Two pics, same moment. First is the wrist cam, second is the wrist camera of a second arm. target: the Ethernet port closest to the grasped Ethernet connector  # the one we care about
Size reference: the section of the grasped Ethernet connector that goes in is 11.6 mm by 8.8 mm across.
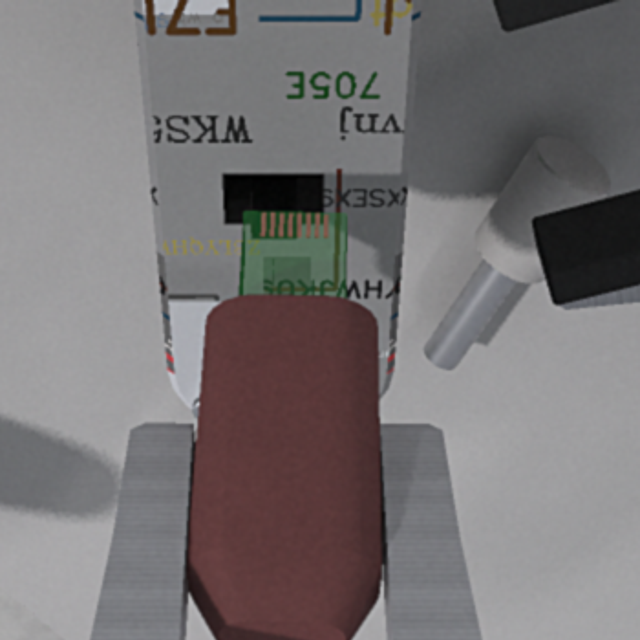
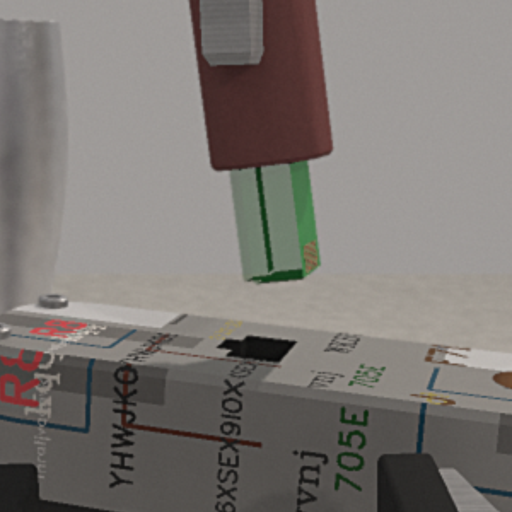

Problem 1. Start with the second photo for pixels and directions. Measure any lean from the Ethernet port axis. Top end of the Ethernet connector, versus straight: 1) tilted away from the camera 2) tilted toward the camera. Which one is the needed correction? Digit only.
2
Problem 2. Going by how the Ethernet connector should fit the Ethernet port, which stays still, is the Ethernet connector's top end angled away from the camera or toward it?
The top end is angled 4 degrees away from the camera.
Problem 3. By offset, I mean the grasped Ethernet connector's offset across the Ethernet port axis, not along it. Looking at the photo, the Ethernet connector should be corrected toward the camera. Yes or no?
No
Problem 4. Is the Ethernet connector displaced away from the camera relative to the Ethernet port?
No
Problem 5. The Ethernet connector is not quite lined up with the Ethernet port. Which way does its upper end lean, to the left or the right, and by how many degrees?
To the left, 11°
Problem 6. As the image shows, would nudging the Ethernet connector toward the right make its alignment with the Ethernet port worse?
Yes
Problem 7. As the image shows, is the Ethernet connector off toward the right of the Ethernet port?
Yes
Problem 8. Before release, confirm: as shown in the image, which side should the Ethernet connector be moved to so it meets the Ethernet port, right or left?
Left
